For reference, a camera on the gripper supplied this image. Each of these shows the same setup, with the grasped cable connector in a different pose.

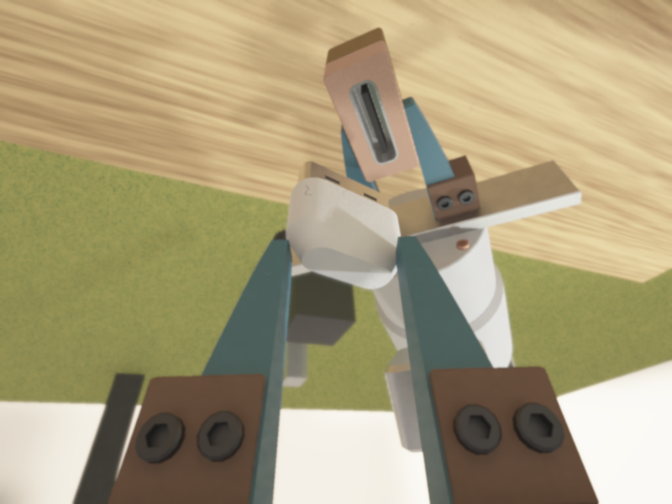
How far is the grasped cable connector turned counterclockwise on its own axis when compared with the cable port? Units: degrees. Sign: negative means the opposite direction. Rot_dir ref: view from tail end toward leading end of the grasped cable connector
37
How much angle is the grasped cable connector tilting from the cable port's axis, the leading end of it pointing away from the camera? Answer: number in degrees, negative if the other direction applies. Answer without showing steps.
-4
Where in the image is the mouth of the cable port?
(375, 126)
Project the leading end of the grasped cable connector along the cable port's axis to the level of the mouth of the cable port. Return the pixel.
(346, 141)
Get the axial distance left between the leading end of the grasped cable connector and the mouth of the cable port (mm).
24.3

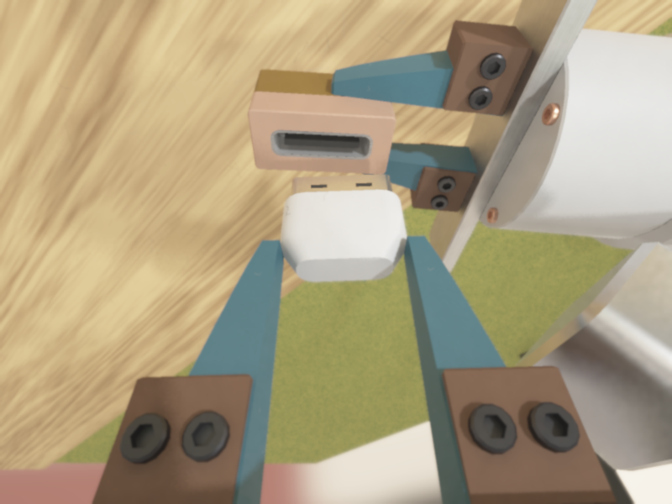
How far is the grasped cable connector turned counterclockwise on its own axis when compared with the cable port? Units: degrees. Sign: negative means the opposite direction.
5
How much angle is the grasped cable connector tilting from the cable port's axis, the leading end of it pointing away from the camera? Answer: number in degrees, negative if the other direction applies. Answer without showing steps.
-1
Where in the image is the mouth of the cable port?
(322, 145)
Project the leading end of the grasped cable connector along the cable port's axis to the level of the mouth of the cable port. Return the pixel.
(340, 160)
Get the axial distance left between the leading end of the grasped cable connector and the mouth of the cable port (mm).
10.7

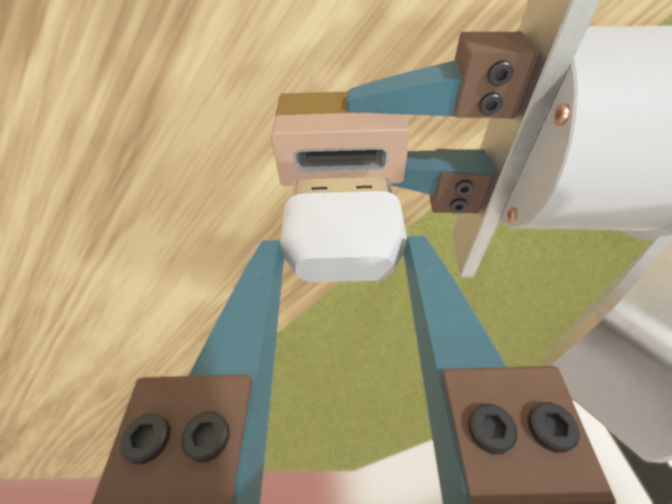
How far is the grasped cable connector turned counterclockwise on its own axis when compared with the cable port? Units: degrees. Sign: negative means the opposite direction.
0
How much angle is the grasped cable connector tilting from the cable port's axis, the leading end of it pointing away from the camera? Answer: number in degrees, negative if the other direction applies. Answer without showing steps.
0
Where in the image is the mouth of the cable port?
(341, 160)
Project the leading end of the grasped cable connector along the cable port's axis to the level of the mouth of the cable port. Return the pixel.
(341, 160)
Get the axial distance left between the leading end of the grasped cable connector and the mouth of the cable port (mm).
12.3

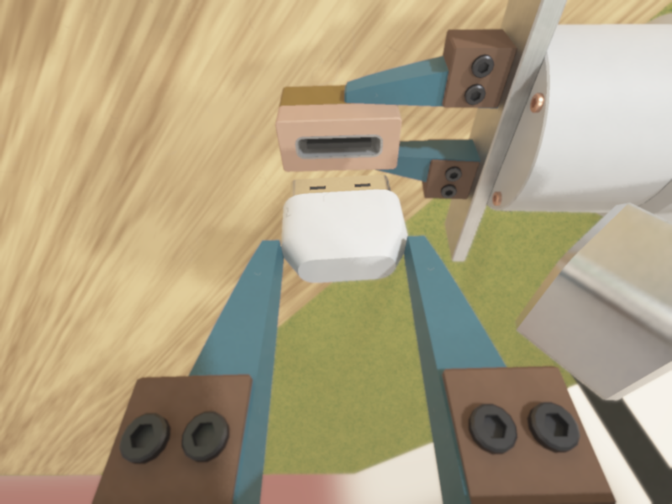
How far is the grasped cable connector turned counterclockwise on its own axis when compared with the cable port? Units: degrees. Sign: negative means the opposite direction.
0
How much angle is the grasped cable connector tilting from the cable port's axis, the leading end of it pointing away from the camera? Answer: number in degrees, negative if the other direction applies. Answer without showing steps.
-2
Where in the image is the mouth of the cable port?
(339, 147)
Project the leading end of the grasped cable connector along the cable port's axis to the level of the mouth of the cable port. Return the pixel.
(338, 138)
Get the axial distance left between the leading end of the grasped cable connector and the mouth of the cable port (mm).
23.4

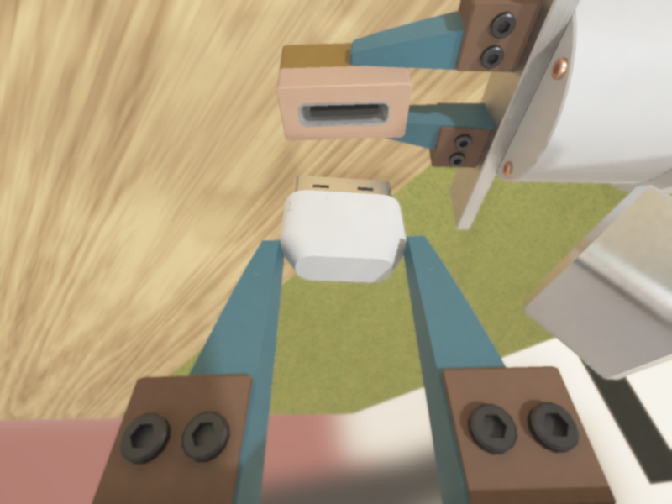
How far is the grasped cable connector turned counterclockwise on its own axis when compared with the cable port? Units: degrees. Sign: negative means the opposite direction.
-7
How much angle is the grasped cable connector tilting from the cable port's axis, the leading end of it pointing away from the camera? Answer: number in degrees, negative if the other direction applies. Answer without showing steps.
7
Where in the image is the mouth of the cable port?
(344, 114)
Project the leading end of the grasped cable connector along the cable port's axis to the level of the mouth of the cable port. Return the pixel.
(339, 126)
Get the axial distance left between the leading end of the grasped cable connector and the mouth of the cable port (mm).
26.0
